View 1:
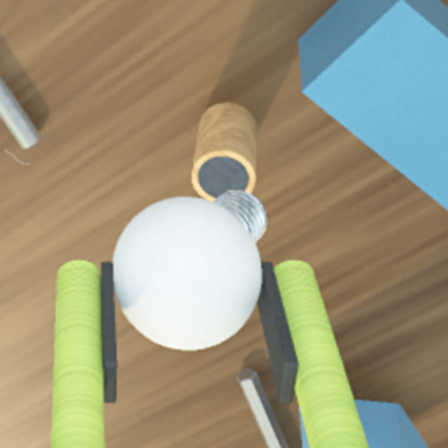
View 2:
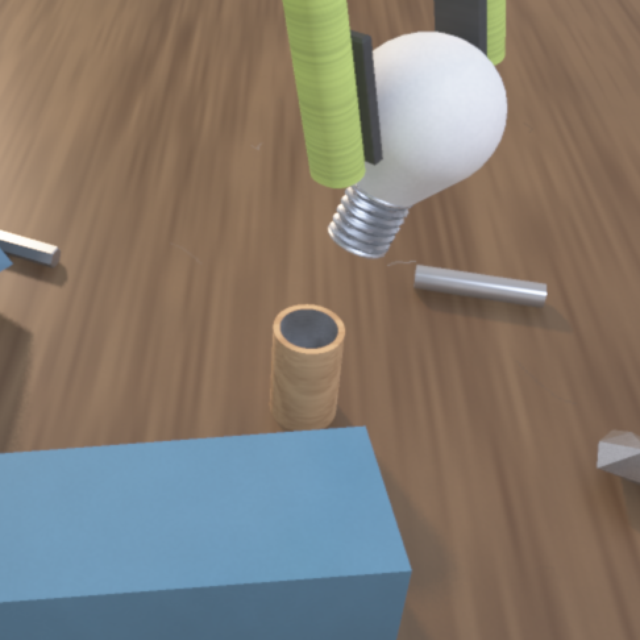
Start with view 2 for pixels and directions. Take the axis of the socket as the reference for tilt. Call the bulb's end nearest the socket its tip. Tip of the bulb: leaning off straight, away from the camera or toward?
Toward
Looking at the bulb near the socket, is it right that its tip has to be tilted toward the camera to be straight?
No
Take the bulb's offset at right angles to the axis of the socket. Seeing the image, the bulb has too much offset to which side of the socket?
The right
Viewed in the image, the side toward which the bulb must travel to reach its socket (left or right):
Left
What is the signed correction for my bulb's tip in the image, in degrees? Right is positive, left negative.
18°
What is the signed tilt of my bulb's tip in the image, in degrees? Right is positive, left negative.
-18°
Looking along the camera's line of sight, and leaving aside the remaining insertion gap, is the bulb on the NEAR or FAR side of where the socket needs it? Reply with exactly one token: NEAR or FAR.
NEAR
